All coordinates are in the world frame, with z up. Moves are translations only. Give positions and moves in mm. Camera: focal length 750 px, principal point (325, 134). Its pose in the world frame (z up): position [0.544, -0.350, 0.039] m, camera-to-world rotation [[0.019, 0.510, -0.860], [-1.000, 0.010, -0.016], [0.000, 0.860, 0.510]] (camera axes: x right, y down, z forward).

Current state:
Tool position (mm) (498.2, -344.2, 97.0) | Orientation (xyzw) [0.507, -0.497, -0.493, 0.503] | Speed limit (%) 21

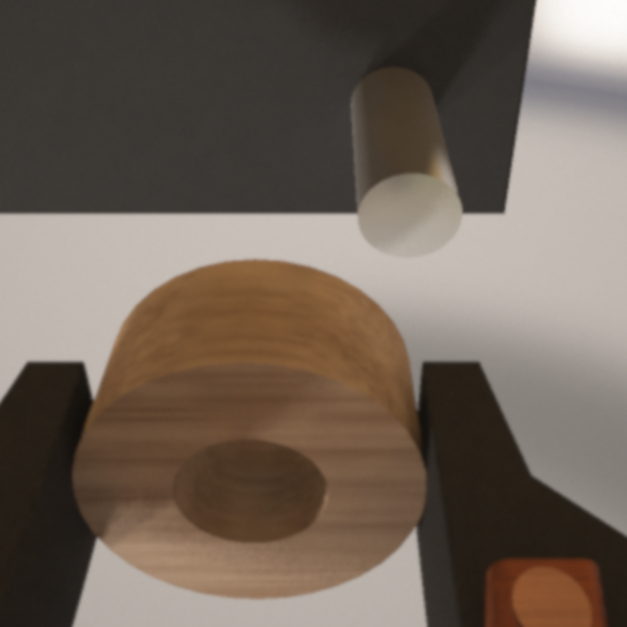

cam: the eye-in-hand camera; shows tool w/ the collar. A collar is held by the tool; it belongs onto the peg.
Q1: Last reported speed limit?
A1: 21%
